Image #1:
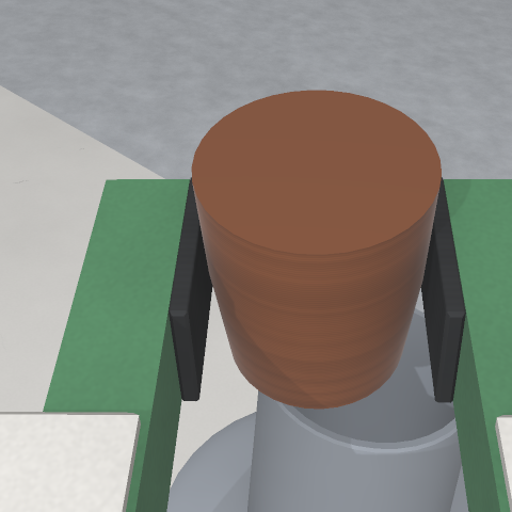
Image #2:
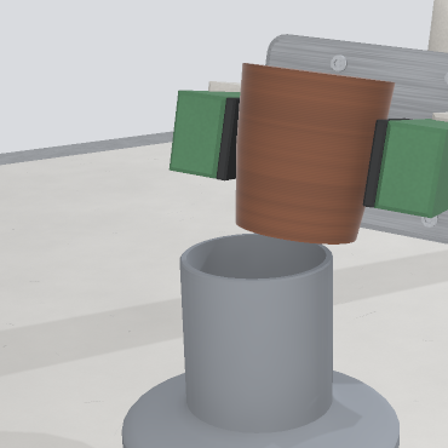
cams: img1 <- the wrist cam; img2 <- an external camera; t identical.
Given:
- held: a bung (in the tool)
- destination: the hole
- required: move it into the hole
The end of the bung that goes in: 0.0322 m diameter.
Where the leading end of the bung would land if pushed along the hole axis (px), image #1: (312,364)
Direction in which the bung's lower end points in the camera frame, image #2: [-0.13, 0.97, 0.20]

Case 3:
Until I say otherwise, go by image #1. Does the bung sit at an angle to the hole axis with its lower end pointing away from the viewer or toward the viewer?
Away

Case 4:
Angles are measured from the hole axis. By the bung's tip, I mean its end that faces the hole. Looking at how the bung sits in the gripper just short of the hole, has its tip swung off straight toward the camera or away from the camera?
Its tip has swung 10° away from the camera.
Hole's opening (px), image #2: (256,255)
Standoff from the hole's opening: 7 mm
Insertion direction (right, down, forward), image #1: [-0.08, 0.88, 0.46]
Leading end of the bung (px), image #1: (316,333)
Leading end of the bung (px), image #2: (295,230)
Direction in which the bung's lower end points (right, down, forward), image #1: [0.02, 0.80, 0.60]
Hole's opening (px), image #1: (369,363)
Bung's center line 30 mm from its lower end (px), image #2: (314,99)
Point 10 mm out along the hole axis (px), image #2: (255,214)
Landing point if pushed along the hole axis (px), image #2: (295,257)

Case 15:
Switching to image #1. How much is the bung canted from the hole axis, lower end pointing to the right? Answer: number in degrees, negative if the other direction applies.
4

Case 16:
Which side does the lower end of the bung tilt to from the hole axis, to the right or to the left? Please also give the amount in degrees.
Right, 4 degrees

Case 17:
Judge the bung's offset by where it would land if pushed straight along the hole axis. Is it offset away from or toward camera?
Toward
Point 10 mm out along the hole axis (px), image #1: (377,317)

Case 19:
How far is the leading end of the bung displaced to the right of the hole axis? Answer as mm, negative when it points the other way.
-9

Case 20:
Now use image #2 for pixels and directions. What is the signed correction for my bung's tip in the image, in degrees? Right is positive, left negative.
9°

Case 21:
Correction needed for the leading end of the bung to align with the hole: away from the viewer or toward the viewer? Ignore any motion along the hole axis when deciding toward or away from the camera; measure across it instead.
Away

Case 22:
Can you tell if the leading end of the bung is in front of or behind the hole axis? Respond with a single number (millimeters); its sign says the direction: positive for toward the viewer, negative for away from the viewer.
2
